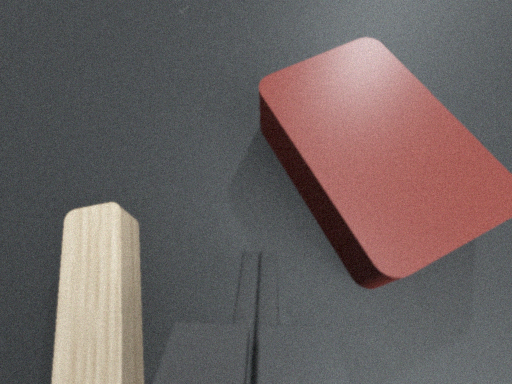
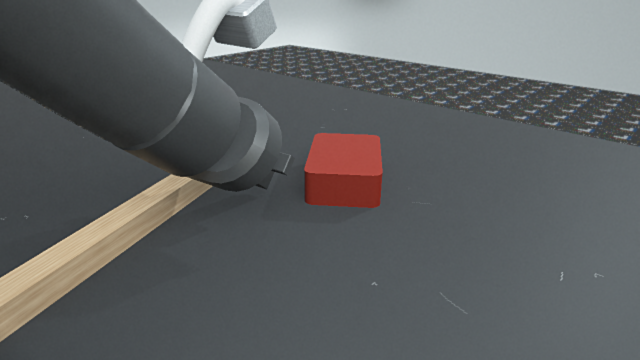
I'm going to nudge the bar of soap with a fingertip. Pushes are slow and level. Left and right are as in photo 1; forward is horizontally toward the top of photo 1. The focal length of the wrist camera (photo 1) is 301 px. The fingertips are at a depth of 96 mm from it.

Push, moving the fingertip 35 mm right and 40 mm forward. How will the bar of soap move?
It slides along with almost no turn.

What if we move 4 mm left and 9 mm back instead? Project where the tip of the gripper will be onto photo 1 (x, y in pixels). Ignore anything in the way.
(248, 307)

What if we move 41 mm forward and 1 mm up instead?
(259, 163)

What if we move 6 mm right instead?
(279, 277)

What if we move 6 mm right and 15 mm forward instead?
(277, 232)

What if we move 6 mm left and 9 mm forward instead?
(240, 249)
